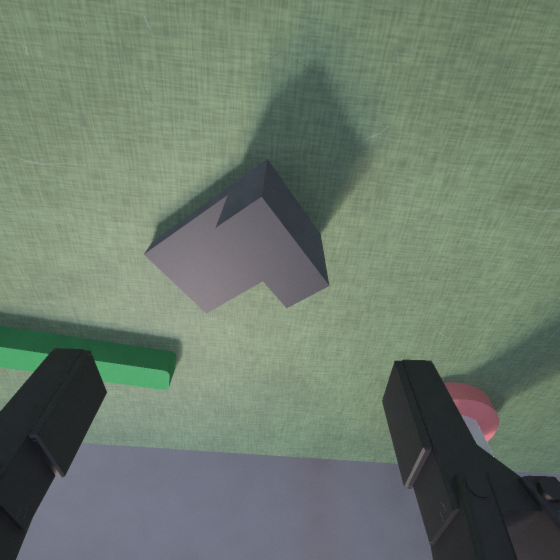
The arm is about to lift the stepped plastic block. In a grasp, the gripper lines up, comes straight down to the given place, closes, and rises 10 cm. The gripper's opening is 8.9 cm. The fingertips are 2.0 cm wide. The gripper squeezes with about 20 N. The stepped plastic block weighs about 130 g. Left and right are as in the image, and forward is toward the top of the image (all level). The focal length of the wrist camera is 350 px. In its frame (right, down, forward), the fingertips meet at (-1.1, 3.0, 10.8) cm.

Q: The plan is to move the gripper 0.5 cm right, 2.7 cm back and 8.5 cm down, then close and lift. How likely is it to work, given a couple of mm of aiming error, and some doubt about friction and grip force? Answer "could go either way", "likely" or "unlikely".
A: could go either way
